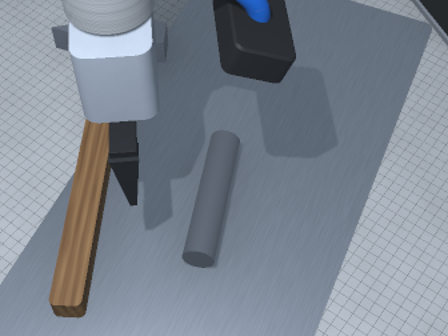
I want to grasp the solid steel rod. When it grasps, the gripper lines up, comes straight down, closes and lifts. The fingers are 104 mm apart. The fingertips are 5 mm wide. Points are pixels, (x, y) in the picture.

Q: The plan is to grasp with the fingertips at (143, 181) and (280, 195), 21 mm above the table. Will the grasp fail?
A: Yes.
